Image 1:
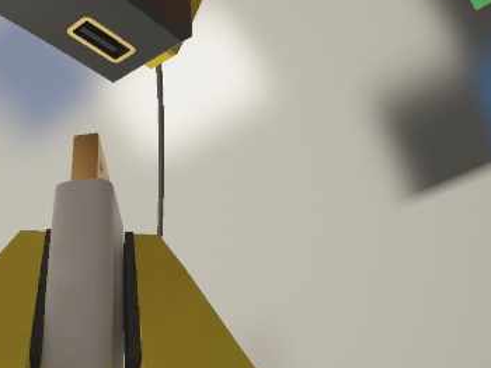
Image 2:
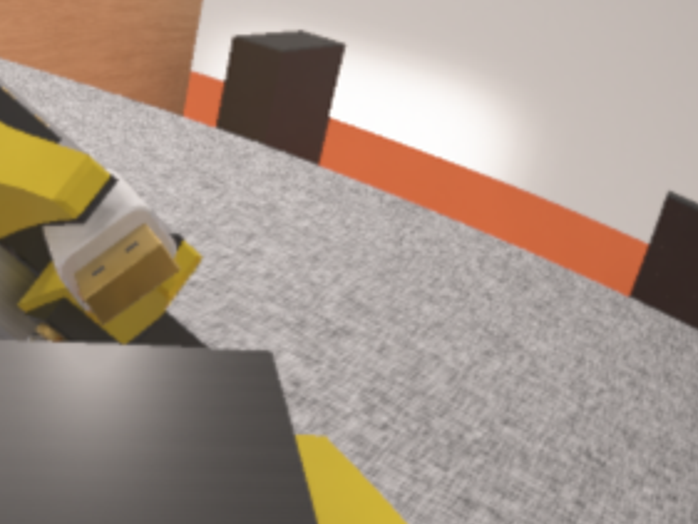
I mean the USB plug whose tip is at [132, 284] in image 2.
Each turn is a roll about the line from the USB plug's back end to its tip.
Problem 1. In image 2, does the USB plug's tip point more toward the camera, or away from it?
Toward
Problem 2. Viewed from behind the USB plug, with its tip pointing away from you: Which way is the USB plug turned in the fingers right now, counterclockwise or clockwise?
Counterclockwise
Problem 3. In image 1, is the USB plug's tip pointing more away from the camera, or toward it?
Away
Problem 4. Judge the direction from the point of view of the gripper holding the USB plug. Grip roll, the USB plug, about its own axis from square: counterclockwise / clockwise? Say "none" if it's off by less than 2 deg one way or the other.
Counterclockwise
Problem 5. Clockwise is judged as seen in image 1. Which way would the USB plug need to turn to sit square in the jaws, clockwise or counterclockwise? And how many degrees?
Clockwise, 12.0 deg
